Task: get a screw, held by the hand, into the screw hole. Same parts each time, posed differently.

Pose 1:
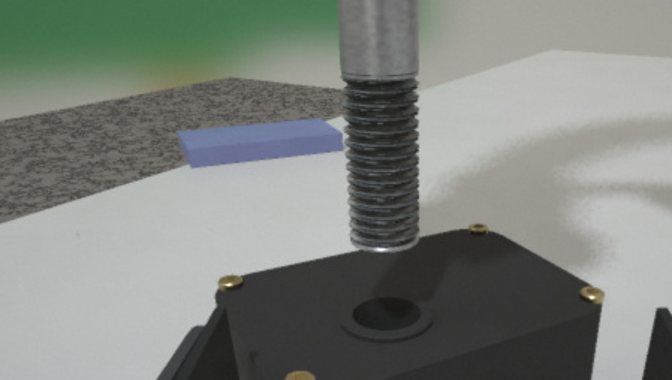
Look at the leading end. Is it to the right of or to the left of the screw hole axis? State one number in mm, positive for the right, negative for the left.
0.0
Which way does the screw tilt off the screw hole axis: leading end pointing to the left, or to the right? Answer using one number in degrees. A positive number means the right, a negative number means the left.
0
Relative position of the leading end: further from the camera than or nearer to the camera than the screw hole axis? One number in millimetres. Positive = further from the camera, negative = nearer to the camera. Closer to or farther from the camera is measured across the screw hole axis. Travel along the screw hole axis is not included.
0.0
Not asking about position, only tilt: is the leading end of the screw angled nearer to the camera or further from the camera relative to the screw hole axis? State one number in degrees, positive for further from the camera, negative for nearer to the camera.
0
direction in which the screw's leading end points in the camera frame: [-0.01, 0.89, 0.46]

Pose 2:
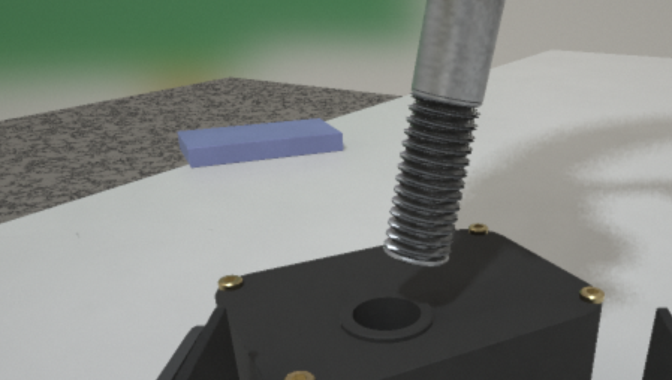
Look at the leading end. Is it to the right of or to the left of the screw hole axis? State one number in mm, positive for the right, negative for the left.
7.0
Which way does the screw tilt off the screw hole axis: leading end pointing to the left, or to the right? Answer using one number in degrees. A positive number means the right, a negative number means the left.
-11
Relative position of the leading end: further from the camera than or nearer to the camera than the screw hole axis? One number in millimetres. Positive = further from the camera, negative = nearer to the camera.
3.2
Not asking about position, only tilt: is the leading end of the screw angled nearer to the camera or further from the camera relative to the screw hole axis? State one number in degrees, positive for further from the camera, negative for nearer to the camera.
-4
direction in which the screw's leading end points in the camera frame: [-0.19, 0.91, 0.38]

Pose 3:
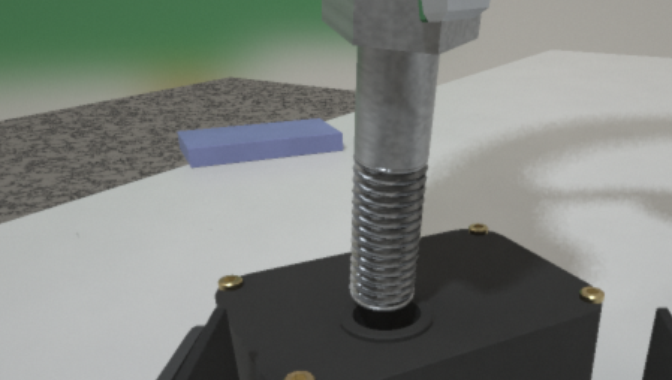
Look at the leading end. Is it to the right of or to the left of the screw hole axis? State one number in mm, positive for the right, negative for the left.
-1.0
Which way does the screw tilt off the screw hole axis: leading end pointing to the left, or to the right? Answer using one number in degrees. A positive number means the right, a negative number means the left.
-5
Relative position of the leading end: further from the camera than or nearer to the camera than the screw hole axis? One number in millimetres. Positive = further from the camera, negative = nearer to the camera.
4.7
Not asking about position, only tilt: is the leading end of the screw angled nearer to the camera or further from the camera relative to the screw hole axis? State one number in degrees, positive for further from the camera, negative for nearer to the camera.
11
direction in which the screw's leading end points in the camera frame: [-0.10, 0.79, 0.61]

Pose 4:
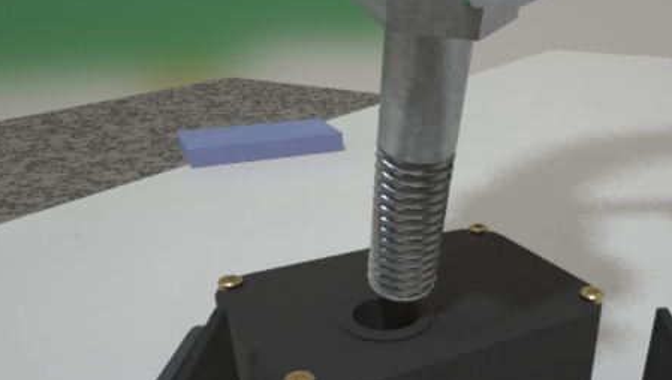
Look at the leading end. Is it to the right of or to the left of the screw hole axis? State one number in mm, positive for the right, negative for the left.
3.5
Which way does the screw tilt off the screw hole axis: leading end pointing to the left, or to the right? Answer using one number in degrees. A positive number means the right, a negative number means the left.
-5
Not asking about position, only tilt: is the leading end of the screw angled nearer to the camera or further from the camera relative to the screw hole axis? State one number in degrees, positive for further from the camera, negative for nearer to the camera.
15
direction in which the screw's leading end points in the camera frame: [-0.12, 0.73, 0.67]

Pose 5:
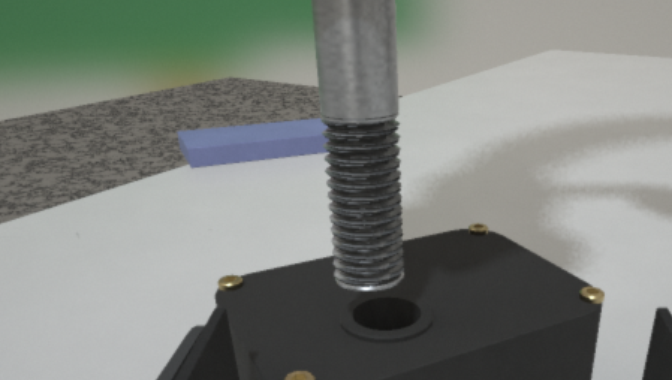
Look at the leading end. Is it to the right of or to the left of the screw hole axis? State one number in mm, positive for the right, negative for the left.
-3.6
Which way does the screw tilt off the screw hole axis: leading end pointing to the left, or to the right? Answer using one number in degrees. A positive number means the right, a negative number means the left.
1
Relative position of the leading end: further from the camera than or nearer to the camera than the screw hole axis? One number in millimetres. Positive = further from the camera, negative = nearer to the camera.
-3.3
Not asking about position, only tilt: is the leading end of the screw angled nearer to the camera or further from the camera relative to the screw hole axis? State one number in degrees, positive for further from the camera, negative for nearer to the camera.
-2
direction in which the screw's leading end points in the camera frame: [0.01, 0.90, 0.44]

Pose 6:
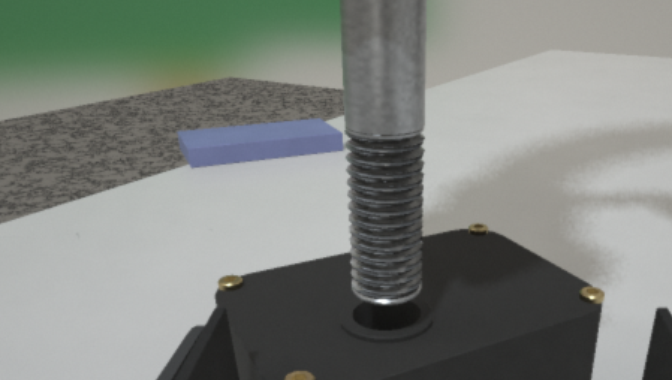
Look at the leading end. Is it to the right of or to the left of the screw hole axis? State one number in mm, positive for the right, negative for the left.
0.2
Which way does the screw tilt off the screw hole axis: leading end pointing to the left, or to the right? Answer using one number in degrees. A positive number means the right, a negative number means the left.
-1
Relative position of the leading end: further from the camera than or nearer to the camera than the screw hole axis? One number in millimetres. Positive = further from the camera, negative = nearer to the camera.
-5.8
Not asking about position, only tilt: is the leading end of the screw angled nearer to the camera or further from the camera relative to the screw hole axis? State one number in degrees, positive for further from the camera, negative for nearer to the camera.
2
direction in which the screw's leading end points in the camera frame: [-0.02, 0.87, 0.49]

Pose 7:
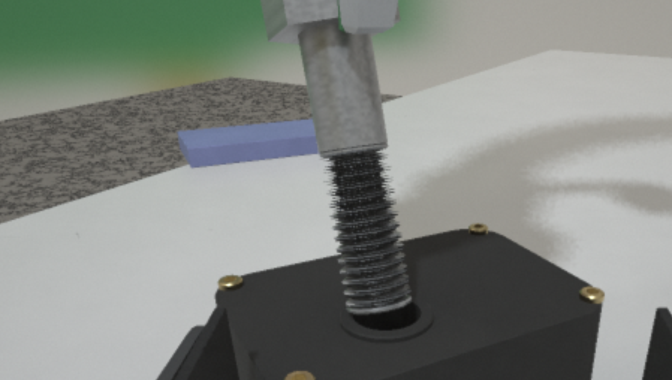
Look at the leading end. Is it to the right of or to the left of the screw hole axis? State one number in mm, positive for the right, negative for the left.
-1.6
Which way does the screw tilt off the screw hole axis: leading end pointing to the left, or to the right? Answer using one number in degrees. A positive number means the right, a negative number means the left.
7
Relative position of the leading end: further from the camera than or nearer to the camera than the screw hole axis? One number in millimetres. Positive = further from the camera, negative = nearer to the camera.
-0.7
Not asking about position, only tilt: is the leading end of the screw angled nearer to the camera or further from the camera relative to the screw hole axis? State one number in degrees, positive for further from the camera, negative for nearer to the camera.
-16
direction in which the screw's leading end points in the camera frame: [0.14, 0.97, 0.22]

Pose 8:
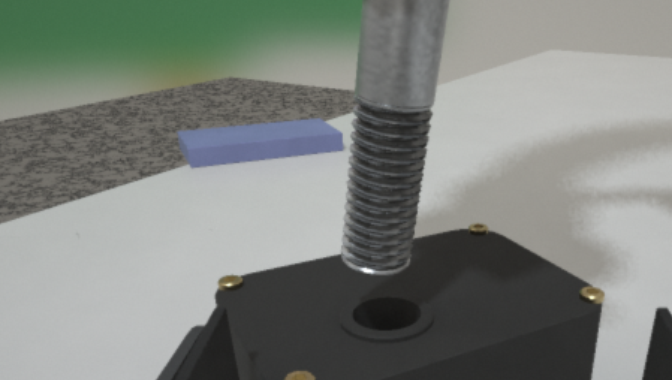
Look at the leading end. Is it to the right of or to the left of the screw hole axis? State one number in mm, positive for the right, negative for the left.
-2.2
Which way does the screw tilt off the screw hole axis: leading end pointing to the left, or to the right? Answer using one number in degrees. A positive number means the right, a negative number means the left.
-8
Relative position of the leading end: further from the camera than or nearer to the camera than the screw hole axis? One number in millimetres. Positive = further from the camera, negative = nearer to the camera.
-2.2
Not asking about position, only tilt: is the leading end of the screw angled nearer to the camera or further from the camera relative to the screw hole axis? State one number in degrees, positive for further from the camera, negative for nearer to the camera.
5
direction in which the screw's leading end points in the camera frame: [-0.15, 0.84, 0.52]
